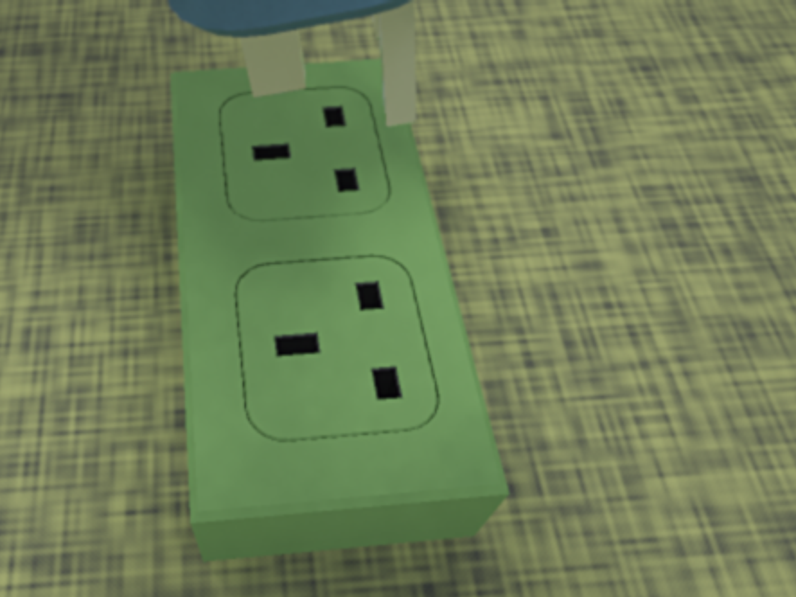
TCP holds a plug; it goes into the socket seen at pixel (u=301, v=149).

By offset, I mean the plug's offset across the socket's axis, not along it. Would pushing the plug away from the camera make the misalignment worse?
No

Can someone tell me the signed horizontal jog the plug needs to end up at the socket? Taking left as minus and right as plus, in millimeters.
-4 mm

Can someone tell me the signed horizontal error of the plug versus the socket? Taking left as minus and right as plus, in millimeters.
+4 mm

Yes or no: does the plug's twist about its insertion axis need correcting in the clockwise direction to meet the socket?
No

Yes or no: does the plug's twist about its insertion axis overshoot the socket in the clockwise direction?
Yes

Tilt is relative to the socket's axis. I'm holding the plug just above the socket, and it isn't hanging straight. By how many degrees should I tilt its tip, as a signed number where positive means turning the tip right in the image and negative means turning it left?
-11°

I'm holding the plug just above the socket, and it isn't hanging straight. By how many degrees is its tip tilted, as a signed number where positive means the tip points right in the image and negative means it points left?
11°

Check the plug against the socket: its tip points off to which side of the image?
Right

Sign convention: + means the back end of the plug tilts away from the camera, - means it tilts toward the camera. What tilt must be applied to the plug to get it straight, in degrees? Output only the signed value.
-5

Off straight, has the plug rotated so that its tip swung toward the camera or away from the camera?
Toward the camera
